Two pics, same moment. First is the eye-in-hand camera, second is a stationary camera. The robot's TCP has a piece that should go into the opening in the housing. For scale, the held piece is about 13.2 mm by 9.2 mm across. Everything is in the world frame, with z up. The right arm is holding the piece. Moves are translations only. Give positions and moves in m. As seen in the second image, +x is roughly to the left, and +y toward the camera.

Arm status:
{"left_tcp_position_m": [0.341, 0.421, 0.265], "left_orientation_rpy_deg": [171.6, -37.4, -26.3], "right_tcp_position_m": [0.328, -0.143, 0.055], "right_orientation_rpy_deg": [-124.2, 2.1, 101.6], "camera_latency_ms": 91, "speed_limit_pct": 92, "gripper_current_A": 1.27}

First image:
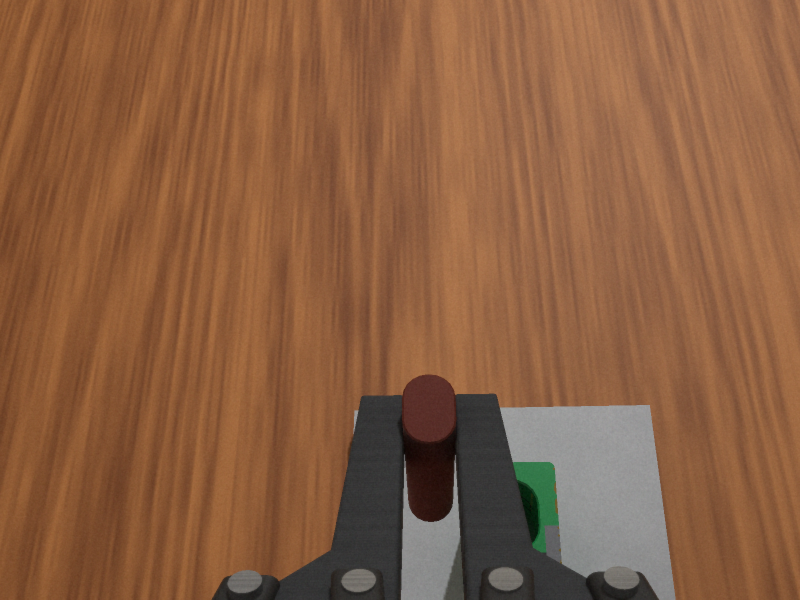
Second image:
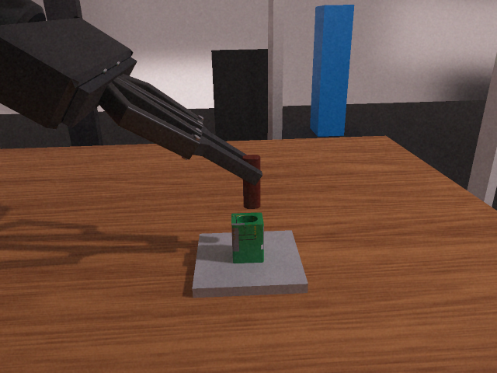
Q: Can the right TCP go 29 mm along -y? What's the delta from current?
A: [0.000, -0.029, 0.000]
